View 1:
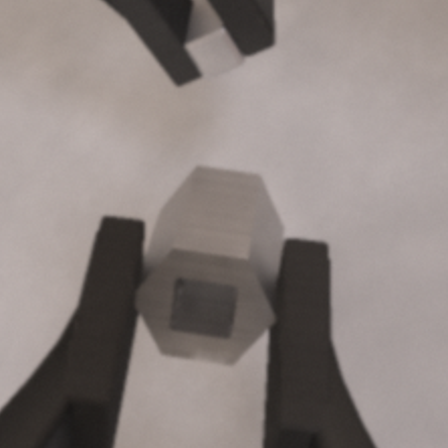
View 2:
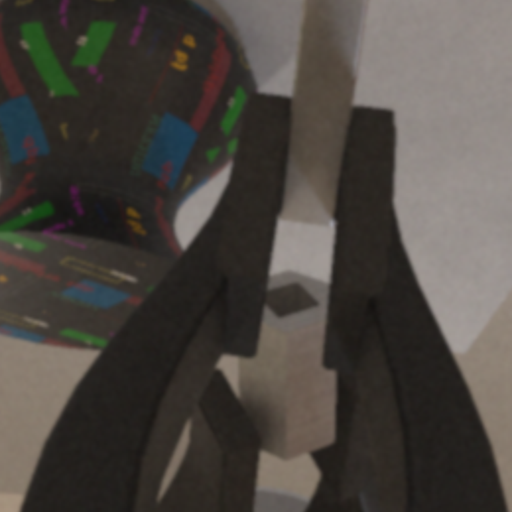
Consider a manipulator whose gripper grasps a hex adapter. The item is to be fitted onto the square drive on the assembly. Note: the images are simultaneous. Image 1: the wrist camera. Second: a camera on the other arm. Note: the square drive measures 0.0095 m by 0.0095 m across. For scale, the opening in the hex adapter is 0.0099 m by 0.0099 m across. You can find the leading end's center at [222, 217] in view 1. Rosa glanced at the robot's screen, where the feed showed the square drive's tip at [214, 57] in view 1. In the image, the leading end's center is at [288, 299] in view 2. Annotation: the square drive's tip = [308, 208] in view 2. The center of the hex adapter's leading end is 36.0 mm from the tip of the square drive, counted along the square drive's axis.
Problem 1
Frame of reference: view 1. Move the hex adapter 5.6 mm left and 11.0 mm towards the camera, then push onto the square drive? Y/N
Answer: No. Swing the hex adapter's rear end 3 degrees right and 14 degrees away from the camera, pivoting on its leading end. Twist it 34 degrees counterclockwise, as seen from its rear end. Then make that move, and push it straight on.
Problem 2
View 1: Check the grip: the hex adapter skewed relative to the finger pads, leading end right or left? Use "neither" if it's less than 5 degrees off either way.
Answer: neither
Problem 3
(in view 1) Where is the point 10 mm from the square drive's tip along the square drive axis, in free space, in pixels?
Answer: [210, 84]
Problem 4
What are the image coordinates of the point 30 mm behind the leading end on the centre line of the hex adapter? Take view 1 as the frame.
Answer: [204, 305]
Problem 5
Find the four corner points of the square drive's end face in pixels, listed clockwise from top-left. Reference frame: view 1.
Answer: [187, 49], [221, 34], [240, 64], [206, 79]
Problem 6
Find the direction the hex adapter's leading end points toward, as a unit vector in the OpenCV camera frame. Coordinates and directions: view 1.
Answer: [0.13, -0.45, 0.89]
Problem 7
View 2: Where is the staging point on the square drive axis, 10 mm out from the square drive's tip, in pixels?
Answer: [303, 250]
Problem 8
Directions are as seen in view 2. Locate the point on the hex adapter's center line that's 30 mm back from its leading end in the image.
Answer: [287, 418]
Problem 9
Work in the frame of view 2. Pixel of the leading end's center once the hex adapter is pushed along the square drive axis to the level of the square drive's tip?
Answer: [304, 163]
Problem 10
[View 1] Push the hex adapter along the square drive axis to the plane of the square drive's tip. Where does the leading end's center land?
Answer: [235, 104]
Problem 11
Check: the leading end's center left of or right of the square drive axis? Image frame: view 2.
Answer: Left
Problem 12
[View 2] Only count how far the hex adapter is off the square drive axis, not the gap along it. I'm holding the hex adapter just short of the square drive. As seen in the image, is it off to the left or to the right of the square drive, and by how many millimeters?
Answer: To the left, 1.7 mm
